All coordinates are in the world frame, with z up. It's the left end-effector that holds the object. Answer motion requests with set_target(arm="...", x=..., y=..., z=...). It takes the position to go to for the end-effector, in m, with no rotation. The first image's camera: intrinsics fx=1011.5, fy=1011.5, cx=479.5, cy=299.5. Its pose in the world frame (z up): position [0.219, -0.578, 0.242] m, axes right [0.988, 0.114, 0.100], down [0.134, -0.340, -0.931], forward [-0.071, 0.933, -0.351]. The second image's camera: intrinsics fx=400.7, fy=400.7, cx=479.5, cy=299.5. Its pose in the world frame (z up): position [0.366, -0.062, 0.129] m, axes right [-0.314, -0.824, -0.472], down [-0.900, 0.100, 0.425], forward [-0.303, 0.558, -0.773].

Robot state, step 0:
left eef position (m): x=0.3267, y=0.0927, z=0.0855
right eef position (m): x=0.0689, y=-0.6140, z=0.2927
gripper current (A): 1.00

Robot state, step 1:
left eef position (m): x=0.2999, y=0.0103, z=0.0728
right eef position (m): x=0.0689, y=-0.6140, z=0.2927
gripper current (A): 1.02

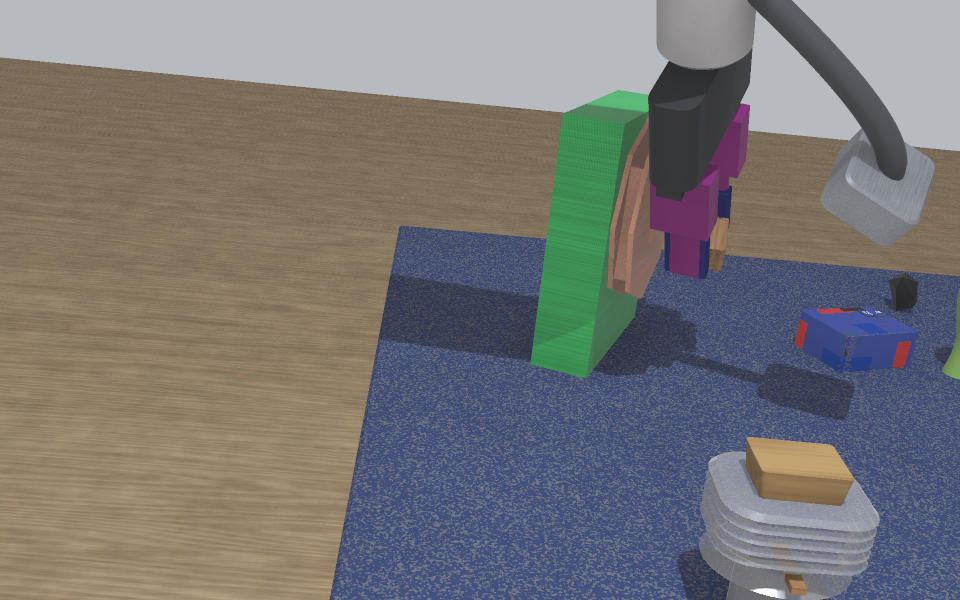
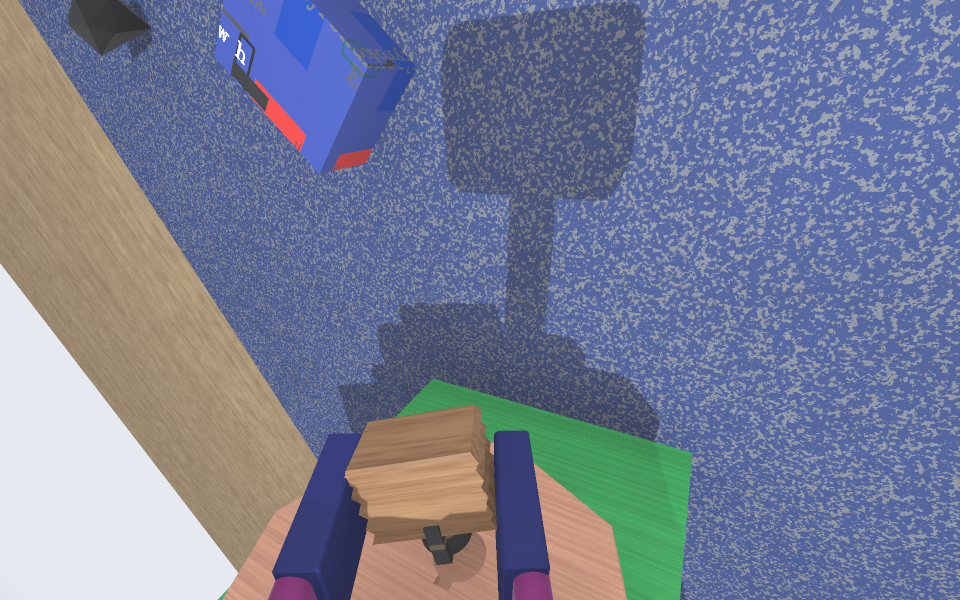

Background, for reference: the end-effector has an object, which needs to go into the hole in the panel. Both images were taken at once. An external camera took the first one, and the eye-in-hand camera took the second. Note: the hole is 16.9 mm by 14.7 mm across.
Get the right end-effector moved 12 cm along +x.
set_target(arm="right", x=0.1889, y=-0.6140, z=0.2927)
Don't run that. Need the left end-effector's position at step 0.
x=0.3267, y=0.0927, z=0.0855
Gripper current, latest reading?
1.02 A
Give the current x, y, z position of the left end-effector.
x=0.2999, y=0.0103, z=0.0728
